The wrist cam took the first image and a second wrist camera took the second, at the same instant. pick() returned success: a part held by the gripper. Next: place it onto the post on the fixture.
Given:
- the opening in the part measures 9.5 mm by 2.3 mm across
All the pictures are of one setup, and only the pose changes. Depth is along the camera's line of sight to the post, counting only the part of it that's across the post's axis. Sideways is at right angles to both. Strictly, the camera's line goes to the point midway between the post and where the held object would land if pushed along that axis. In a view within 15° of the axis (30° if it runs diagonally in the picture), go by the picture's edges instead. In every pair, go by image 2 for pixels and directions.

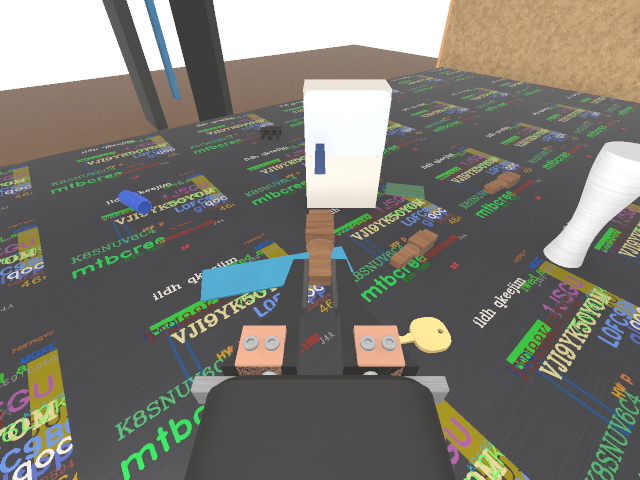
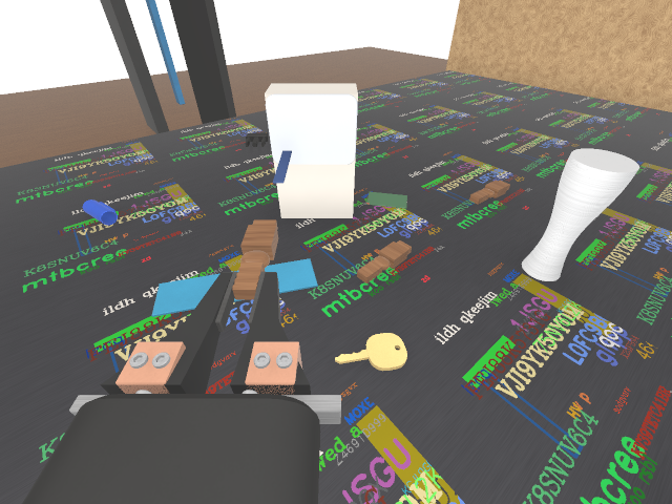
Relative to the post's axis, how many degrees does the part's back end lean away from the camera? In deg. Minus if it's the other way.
0.0
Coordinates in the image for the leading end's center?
(266, 224)
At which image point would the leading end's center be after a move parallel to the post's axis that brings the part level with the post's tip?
(278, 182)
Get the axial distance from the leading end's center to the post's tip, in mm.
56.2 mm

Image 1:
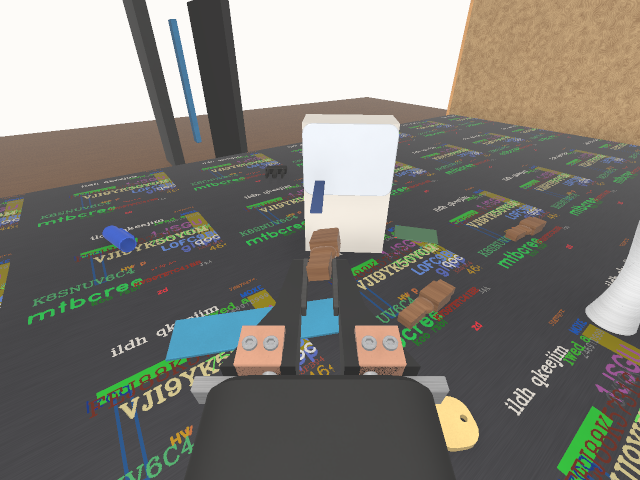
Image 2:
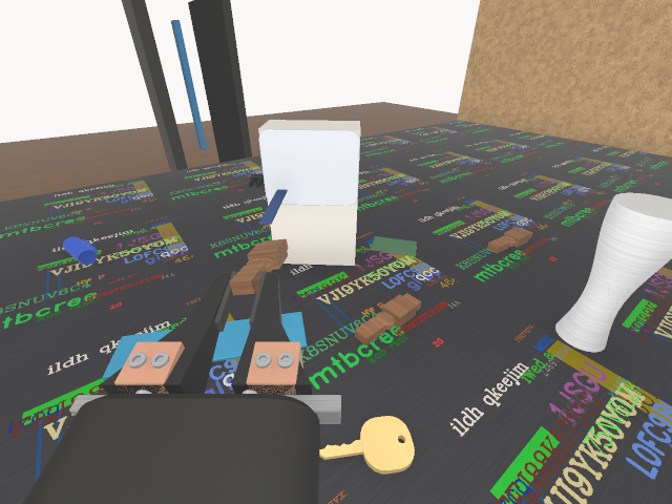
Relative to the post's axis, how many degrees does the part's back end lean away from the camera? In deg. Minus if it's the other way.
-7.8
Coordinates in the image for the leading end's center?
(277, 244)
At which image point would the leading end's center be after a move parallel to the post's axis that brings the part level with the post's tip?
(280, 236)
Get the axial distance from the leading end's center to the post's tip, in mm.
10.3 mm

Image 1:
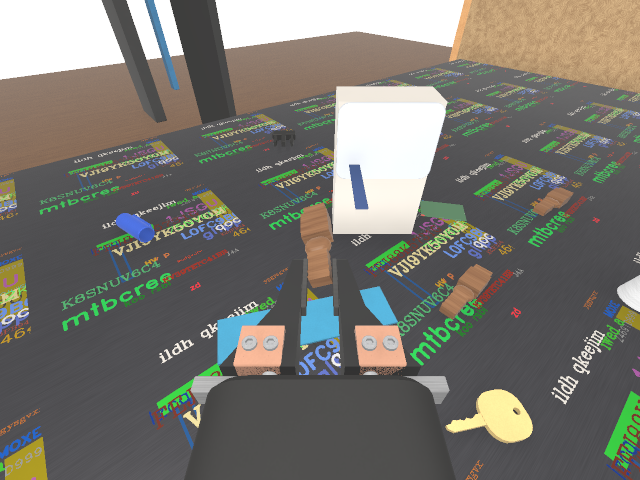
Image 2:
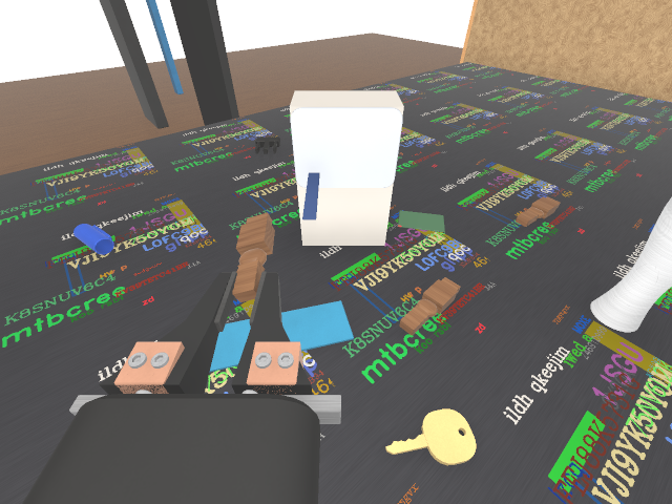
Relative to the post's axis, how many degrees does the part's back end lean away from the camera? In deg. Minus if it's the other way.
+1.8
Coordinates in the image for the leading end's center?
(259, 219)
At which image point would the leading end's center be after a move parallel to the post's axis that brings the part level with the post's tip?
(259, 218)
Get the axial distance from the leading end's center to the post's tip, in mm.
0.7 mm
